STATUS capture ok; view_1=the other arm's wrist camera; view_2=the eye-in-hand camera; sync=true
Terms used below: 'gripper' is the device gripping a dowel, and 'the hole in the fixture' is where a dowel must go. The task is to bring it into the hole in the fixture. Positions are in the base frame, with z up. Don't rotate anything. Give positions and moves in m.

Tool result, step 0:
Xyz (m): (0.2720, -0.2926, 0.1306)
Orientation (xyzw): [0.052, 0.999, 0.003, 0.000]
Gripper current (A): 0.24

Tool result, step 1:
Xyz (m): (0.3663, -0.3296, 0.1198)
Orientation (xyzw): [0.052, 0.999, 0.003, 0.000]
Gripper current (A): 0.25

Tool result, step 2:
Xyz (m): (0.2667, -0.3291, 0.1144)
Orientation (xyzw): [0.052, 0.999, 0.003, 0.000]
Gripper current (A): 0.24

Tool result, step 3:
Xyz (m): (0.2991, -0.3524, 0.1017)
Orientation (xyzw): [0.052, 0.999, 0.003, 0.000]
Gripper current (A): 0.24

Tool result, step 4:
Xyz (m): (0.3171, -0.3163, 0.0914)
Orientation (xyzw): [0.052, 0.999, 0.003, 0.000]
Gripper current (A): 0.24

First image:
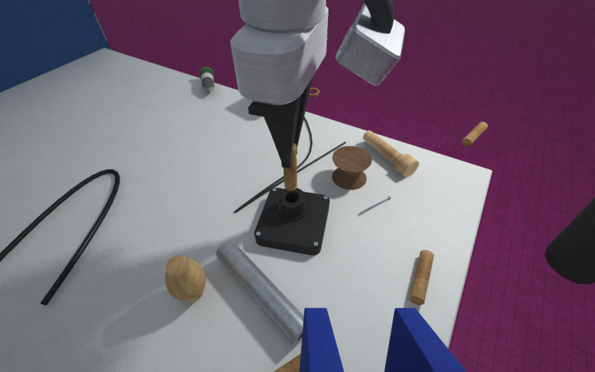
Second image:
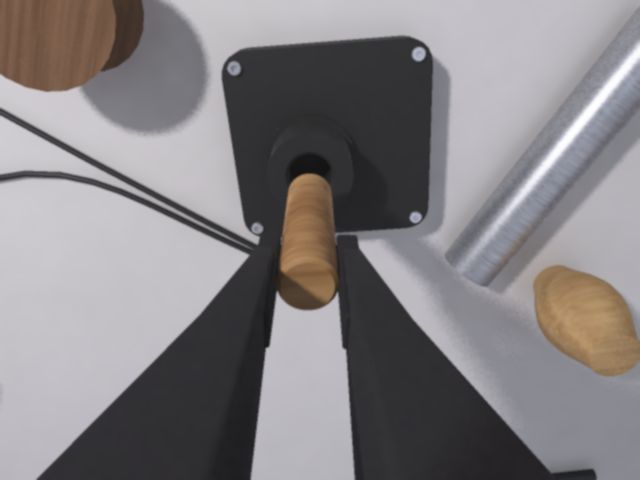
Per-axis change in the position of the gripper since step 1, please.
(-0.0492, 0.0133, -0.0284)
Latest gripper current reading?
0.24 A
